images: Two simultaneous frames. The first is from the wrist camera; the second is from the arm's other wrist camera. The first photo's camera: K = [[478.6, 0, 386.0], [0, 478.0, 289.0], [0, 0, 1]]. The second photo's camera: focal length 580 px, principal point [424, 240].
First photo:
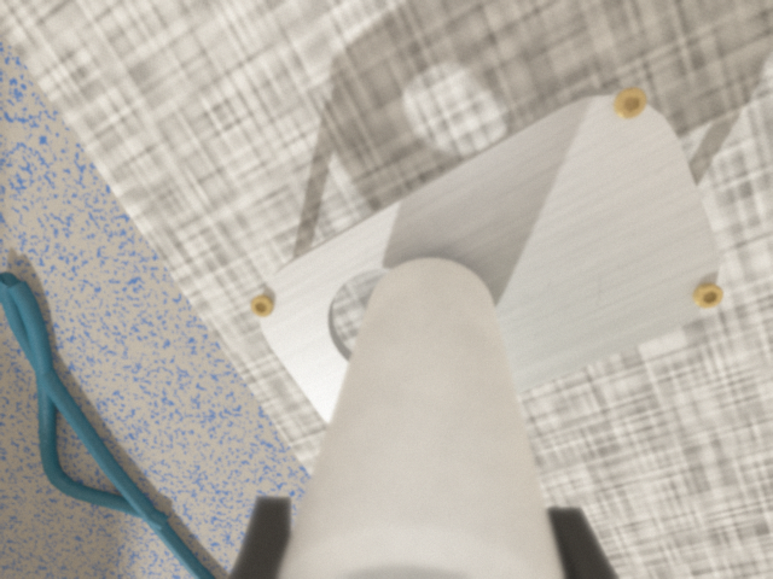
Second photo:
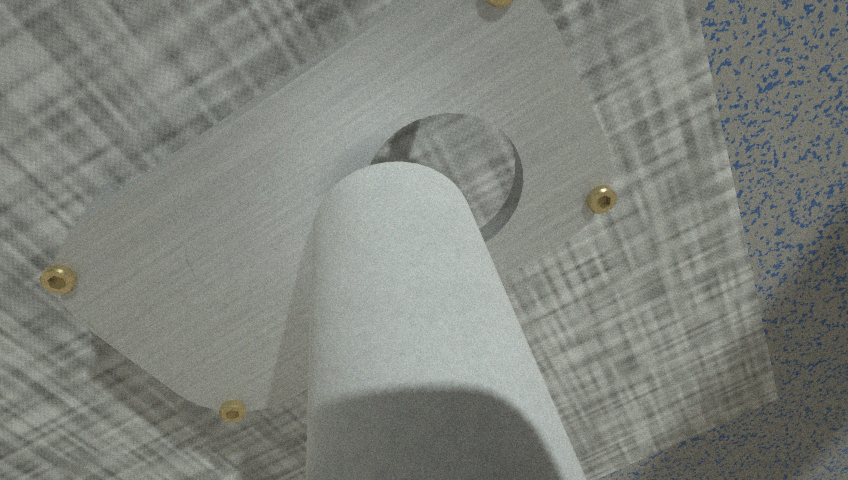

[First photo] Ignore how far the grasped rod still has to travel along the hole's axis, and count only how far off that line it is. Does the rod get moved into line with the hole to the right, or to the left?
left
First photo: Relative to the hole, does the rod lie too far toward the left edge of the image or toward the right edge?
It lies too far toward the right edge.
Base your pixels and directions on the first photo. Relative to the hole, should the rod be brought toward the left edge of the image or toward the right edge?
It should be brought toward the left edge.
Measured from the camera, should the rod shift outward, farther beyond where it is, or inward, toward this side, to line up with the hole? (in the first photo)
Outward
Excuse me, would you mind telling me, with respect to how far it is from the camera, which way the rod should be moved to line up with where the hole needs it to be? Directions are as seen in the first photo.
Farther from the camera
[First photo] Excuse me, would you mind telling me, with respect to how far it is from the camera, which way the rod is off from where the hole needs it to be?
Too near the camera
